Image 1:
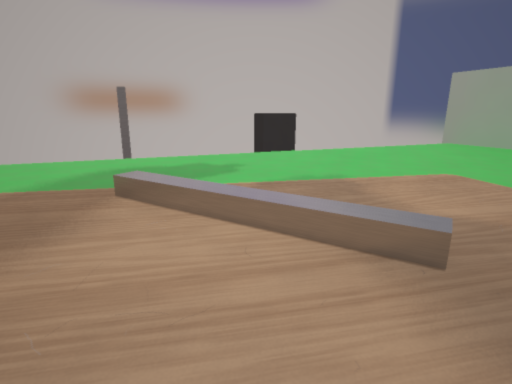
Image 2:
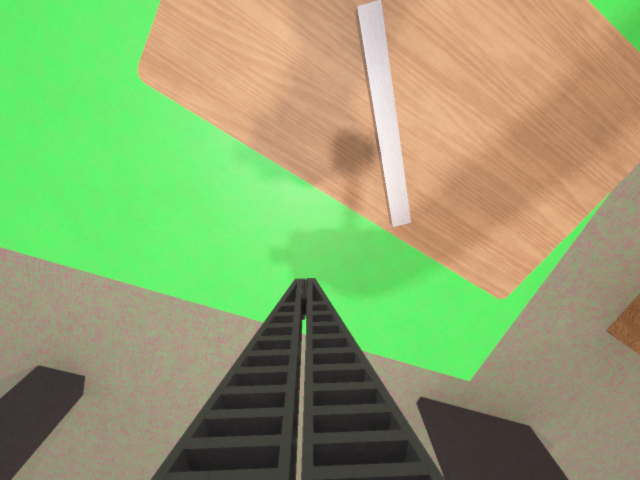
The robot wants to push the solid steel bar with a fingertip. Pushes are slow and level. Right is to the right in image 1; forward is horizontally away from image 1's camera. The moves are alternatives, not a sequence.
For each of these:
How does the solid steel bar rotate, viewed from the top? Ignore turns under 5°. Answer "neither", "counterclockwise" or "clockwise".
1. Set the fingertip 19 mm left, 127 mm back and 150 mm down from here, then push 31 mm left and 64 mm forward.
clockwise
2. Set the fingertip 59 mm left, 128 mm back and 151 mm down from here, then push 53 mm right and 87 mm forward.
clockwise
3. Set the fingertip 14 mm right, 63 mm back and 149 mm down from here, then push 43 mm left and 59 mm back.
counterclockwise
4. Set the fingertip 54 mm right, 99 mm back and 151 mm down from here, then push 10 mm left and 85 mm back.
clockwise
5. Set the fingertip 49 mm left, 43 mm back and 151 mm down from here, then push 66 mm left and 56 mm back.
counterclockwise
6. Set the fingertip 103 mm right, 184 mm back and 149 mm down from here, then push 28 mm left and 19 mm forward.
neither
